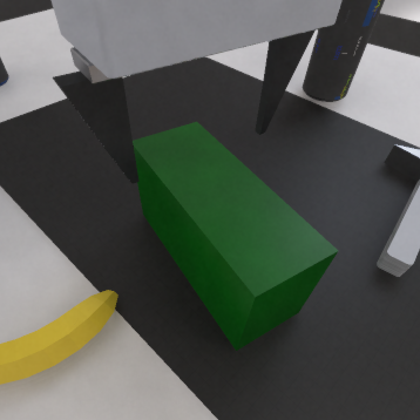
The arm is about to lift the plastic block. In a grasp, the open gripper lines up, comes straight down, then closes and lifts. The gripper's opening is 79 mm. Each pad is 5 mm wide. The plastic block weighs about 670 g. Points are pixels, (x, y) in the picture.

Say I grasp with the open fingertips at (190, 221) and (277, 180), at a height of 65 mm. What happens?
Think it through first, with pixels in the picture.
Way in: a finger hits the plastic block at (192, 209).
Answer: A finger hits the plastic block on the way in.
